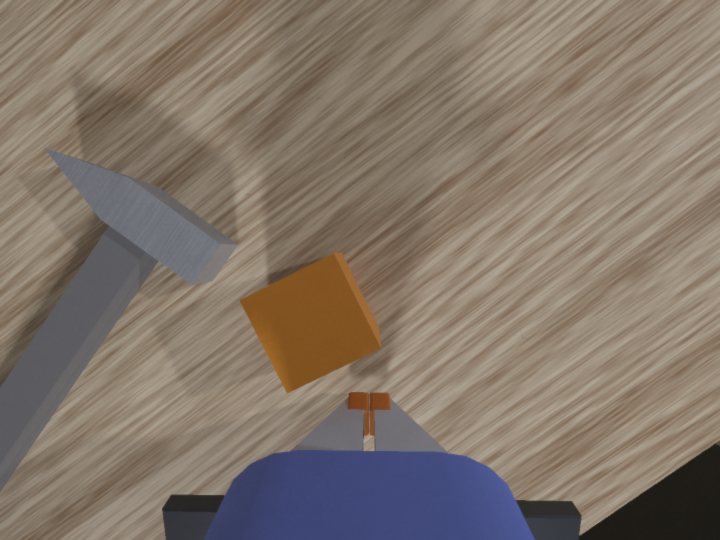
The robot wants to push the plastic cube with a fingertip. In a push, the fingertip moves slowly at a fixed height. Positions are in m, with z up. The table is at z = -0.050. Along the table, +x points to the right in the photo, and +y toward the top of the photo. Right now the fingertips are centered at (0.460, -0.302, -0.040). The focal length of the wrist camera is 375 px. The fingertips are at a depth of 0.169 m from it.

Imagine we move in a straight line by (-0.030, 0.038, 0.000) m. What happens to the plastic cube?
It slides, and turns clockwise by about 35° (seen from above).
